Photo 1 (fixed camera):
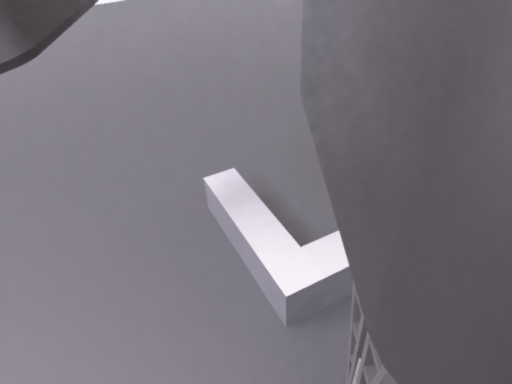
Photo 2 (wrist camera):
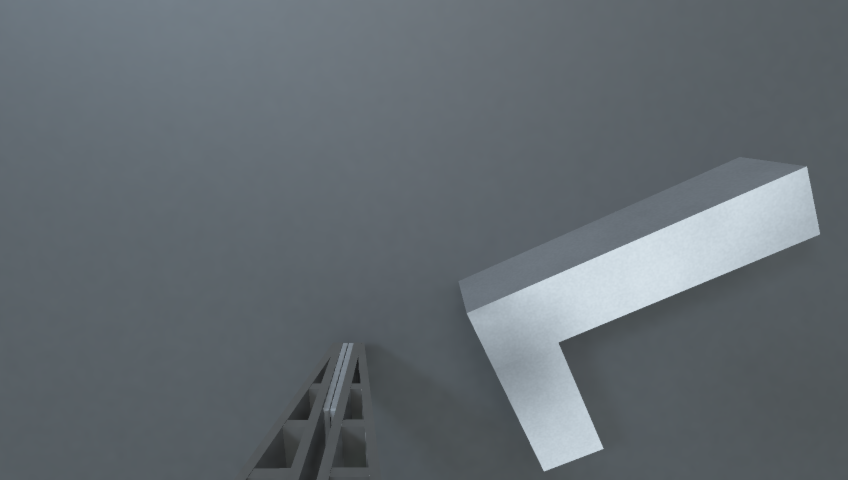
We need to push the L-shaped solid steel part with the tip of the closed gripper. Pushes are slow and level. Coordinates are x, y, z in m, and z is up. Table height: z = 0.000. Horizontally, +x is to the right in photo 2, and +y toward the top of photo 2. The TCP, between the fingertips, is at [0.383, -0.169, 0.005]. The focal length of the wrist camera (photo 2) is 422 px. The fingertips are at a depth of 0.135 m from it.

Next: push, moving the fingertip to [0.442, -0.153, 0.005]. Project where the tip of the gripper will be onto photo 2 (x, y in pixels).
[534, 309]

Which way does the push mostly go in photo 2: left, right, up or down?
right

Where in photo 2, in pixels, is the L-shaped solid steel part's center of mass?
[593, 301]

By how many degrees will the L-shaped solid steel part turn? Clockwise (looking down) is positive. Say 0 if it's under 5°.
0
